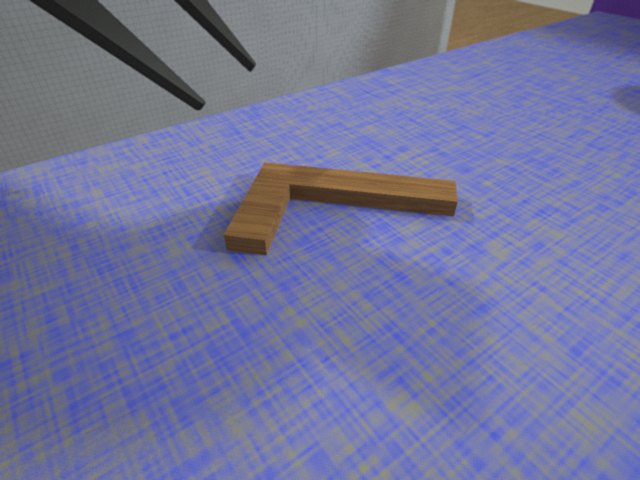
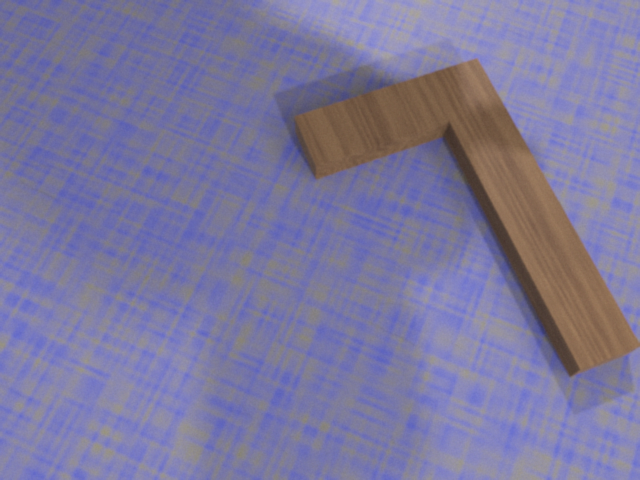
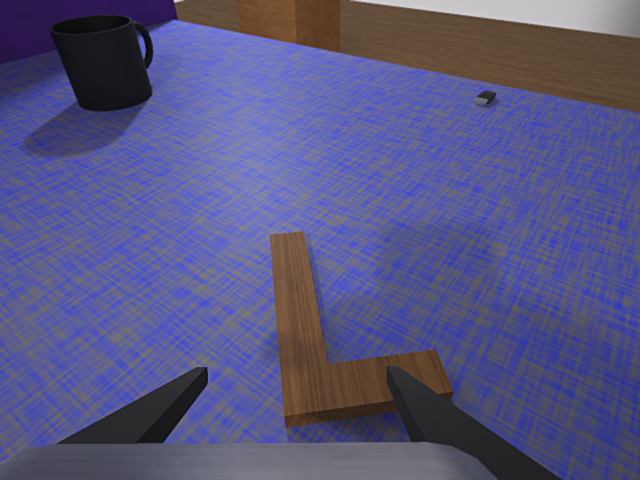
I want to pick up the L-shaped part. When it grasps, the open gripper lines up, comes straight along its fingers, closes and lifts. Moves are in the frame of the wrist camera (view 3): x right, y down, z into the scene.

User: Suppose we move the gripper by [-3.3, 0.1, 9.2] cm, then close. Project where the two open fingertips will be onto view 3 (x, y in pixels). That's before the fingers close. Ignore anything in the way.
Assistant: [192, 324] and [303, 324]

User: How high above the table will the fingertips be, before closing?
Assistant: 1.0 cm

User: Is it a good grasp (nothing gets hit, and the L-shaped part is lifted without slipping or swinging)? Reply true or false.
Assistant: false

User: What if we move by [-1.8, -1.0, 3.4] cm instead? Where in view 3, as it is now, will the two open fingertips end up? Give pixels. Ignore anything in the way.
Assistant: [188, 327] and [333, 326]

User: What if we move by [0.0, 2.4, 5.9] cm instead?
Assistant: [239, 384] and [367, 383]

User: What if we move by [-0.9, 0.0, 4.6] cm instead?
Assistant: [214, 343] and [351, 342]

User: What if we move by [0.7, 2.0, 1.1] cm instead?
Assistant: [233, 417] and [399, 416]
